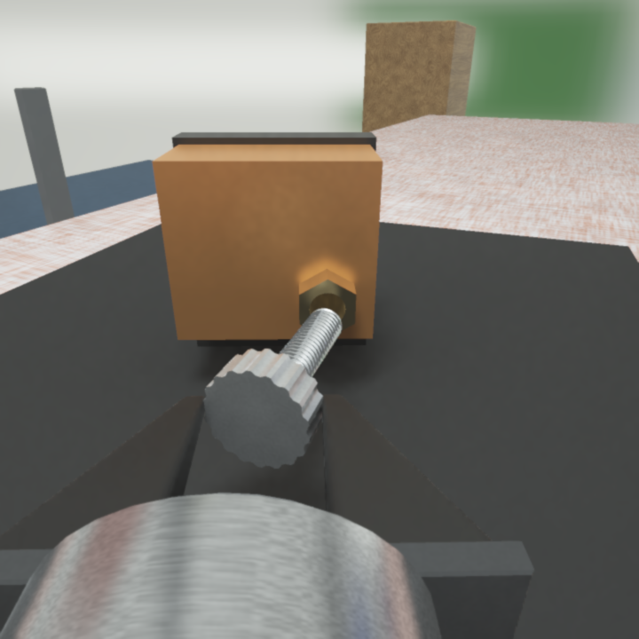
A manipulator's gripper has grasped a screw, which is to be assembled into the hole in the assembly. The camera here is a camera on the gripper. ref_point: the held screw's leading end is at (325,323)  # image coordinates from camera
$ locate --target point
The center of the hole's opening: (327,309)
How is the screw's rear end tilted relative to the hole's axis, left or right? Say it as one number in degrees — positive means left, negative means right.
20
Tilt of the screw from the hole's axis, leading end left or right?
right
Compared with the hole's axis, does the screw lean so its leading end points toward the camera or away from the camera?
away
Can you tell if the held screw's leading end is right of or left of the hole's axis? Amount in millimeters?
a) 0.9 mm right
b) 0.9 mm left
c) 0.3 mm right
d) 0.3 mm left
b
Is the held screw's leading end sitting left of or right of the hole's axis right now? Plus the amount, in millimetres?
left, 0.9 mm
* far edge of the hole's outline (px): (328,325)
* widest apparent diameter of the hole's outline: 36 px
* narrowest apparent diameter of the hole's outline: 32 px
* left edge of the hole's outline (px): (309,311)
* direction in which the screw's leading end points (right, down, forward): [0.33, -0.42, 0.84]
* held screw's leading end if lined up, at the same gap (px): (328,323)
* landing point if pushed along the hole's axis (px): (324,309)
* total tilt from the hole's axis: 20 deg
